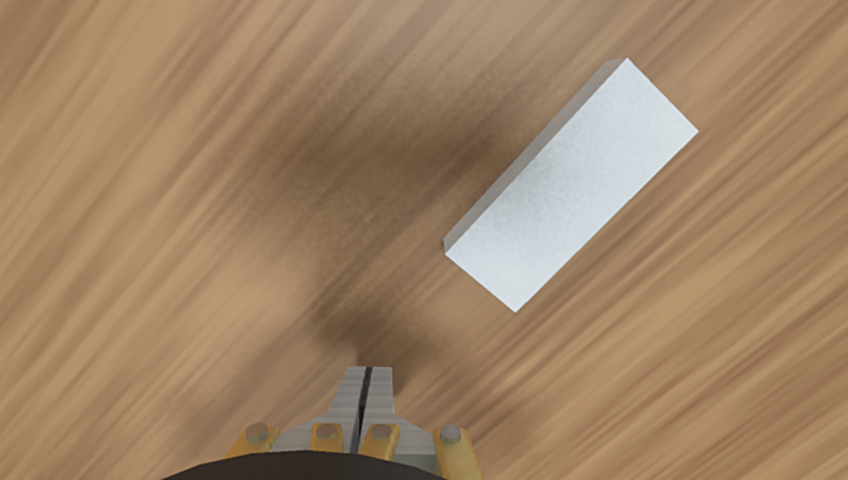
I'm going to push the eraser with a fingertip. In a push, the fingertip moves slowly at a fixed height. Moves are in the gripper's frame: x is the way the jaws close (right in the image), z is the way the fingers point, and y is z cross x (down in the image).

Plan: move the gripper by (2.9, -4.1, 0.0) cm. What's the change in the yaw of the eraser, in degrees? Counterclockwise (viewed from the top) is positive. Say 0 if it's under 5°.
0
